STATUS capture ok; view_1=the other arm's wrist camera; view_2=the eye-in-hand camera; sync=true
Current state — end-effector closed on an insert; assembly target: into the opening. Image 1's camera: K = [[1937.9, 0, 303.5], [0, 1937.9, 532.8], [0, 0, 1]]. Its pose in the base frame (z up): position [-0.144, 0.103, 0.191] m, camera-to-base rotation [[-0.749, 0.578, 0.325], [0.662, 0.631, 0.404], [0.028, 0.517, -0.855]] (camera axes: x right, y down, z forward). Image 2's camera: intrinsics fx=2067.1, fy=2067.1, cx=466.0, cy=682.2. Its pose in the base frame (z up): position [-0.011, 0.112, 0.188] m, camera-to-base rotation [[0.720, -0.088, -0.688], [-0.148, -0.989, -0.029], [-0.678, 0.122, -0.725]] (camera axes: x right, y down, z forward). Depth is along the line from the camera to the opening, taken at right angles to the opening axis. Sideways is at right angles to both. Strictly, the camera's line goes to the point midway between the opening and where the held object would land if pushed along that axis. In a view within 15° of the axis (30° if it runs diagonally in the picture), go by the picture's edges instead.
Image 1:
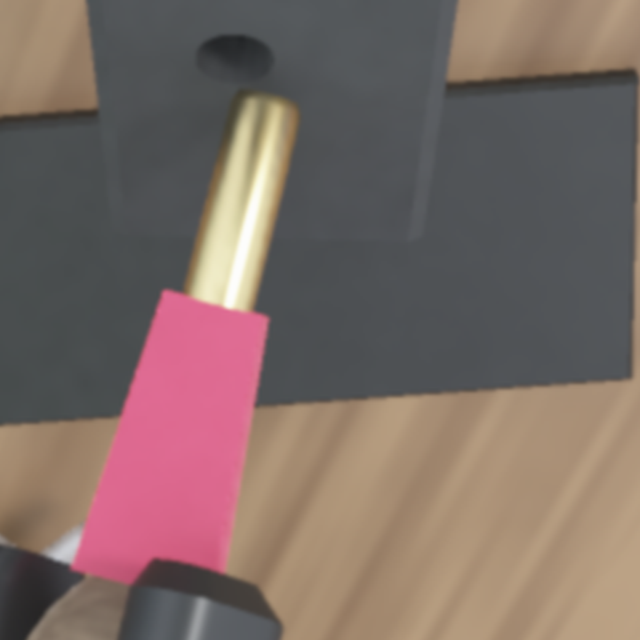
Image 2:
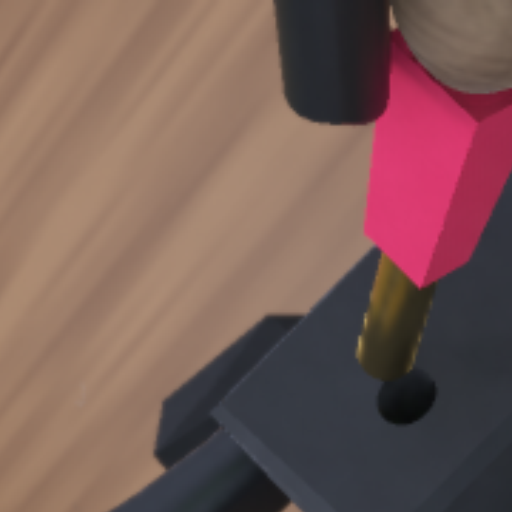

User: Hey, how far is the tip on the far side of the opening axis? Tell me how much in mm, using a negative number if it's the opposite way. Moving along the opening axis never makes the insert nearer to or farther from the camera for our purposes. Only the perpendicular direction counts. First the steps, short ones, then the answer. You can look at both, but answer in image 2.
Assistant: Image 2: tip at (383, 361), opening at (406, 396)
Image 1: tip at (268, 97), opening at (234, 59)
Let g be the gap along the axis, d the offset away from image 2's camera, and s the offset to the right in image 2
s ≈ 0.2 mm
In image 2 it looks 3.1 mm out along the axis: 0.58 g + 0.82 d = 3.1
In image 1 it looks 2.1 mm out along the axis: 0.8 g + 0.09 d + 0.6 s = 2.1
Solving: g = 2.2 mm, d = 2.2 mm
Final answer: 2.2
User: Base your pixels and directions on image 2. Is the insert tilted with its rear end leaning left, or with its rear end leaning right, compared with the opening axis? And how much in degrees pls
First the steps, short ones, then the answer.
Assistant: Tip at (383, 361)
30 mm back along its center line: (468, 62)
If it were straight, that would be at (211, 129)
The difference has a component of 248.1 px right
At about 16.08 px/mm, that's 248.1 / 16.08 = 15.4 mm
Its rear end leans asin(15.4 / 30) = 31° that way, so its tip points left
Final answer: 31° right
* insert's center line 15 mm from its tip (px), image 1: (208, 339)
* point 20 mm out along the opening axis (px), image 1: (226, 350)
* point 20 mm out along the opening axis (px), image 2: (302, 257)
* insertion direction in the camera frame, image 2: [0.32, 0.34, 0.88]
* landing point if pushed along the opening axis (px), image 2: (394, 375)
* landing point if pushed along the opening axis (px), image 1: (269, 66)
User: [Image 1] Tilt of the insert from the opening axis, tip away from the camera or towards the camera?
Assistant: towards
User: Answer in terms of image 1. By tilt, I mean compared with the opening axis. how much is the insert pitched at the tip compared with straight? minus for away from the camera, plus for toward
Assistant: +30°
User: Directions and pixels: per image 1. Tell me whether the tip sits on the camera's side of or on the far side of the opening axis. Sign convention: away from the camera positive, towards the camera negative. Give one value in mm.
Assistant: 0.6
